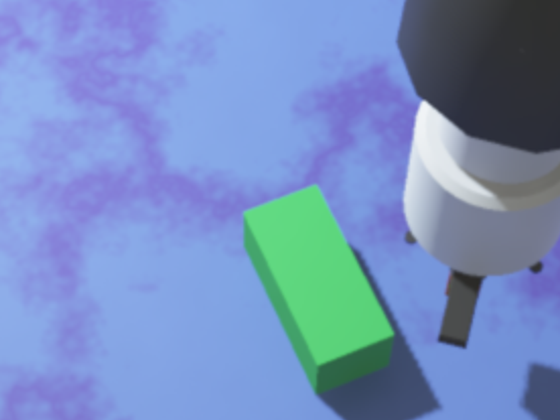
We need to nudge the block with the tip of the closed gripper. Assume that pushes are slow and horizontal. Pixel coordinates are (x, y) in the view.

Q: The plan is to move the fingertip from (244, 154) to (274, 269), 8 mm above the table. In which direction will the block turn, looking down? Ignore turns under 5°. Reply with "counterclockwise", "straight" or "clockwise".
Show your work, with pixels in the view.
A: In the view, it goes mostly down.
The center of mass is at (315, 289). Projected to the push's height, it's at (315, 296).
The push's line passes left of the center of mass.
Pushing down, left of the center of mass, turns it counterclockwise.
Answer: counterclockwise
